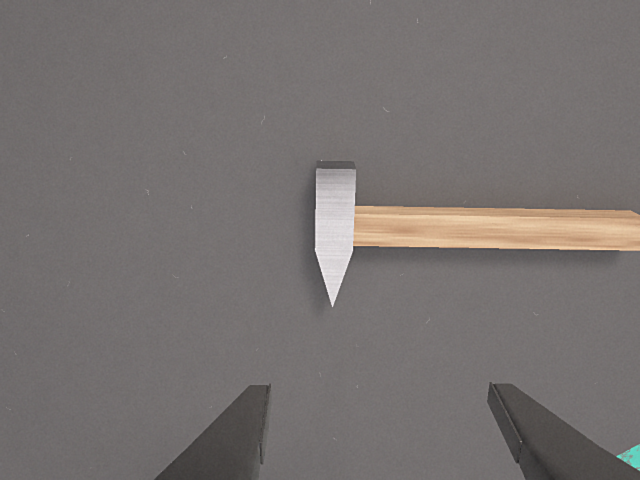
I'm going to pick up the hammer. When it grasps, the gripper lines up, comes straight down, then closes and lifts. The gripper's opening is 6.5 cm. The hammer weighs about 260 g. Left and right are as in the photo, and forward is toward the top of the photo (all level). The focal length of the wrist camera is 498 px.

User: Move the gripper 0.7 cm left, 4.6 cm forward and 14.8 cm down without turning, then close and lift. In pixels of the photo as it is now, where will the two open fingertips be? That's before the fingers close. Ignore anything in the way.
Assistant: (282, 151) and (401, 150)

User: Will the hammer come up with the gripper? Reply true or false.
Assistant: false

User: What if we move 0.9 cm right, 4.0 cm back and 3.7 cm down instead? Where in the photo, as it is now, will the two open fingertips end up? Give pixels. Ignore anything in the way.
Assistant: (307, 417) and (470, 416)

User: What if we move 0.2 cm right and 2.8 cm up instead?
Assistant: (270, 466) and (533, 465)
